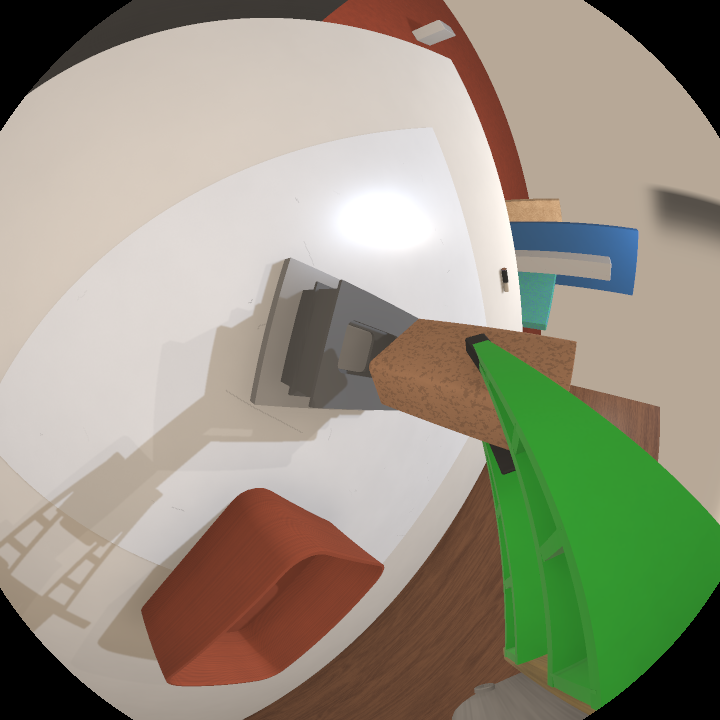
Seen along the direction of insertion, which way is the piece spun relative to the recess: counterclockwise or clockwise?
It's spun counterclockwise.
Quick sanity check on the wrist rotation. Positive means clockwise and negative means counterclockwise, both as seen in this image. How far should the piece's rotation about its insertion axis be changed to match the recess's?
44°
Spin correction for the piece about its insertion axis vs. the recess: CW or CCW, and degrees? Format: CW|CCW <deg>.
CW 44
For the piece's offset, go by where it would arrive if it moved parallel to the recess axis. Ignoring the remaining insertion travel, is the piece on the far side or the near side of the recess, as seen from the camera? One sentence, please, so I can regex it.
It is on the near side.
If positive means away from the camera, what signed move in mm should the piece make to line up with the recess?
+8 mm
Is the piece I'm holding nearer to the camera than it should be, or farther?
It's nearer than it should be.
